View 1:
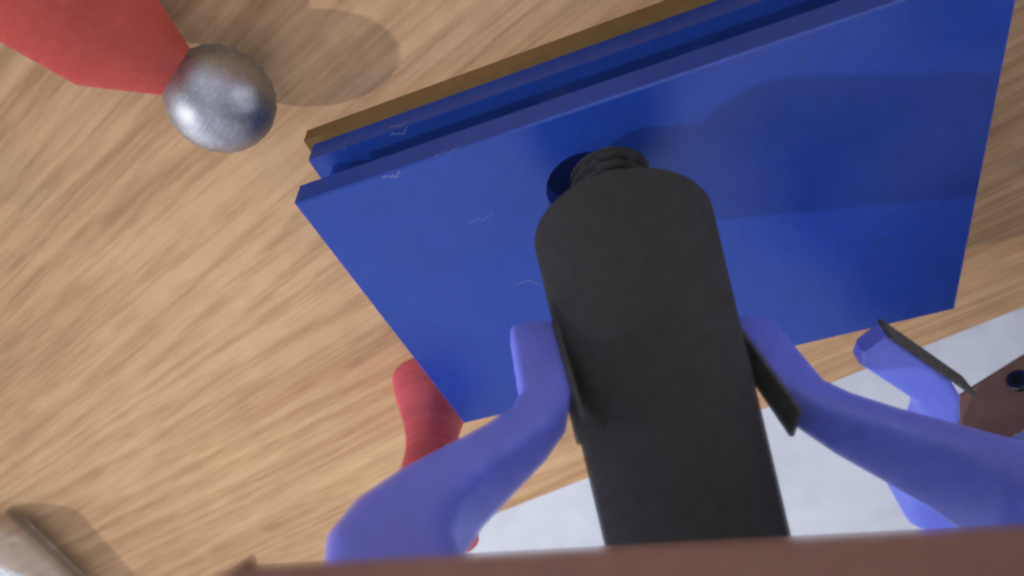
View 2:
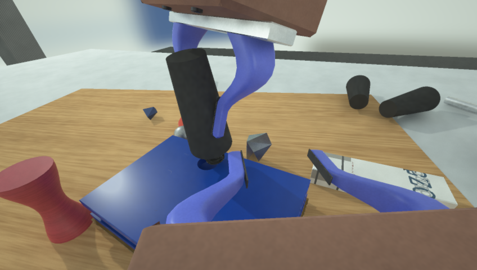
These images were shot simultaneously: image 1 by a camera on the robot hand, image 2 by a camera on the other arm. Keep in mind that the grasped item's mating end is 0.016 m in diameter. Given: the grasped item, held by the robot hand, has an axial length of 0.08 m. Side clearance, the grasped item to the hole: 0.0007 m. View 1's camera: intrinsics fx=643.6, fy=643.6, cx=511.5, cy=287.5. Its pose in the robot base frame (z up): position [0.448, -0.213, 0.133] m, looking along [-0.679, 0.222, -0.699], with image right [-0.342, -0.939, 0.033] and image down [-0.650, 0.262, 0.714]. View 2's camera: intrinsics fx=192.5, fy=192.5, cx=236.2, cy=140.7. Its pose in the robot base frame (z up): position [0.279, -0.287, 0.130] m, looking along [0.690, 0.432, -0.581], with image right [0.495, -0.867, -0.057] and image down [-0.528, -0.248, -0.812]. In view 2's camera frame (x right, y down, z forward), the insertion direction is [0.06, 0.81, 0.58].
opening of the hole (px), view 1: (588, 187)
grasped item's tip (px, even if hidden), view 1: (609, 175)
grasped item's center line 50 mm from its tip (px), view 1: (663, 406)
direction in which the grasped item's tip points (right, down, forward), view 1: [-0.07, -0.79, 0.61]
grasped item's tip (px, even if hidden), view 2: (215, 157)
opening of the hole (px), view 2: (208, 162)
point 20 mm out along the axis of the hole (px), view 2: (204, 142)
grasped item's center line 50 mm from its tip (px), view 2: (199, 103)
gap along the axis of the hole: 3.6 mm
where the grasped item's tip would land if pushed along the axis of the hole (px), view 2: (215, 161)
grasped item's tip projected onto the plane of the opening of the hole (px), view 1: (606, 164)
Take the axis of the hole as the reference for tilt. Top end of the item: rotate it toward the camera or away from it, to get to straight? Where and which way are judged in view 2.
Away
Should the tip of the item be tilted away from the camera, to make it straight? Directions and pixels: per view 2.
No
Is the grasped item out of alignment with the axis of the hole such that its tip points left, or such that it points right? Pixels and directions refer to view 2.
right
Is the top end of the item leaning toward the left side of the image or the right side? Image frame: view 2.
Left side
